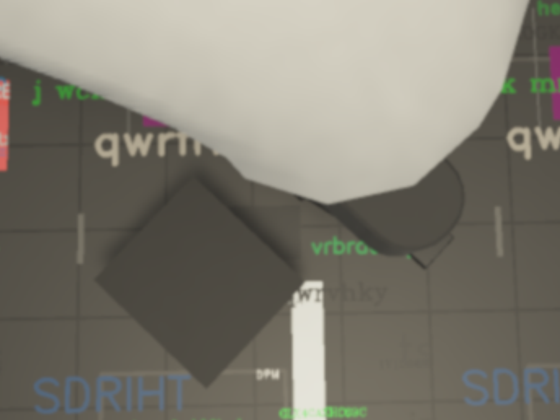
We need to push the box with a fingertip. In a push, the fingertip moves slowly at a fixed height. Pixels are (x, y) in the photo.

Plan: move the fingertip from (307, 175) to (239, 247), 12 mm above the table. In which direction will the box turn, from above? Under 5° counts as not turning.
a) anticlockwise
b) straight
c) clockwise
b
